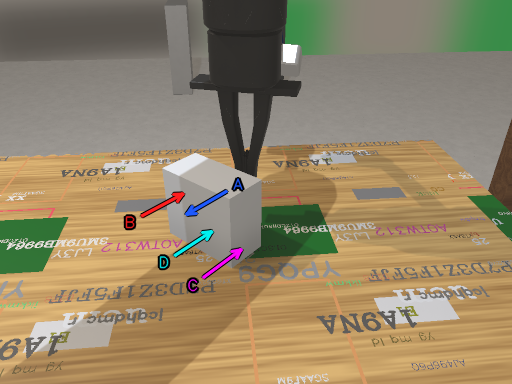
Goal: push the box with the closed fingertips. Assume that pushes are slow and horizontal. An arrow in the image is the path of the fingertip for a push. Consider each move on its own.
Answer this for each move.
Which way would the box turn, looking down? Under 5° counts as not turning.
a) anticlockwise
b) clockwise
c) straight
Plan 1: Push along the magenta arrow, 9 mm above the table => a
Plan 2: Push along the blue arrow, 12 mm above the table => a
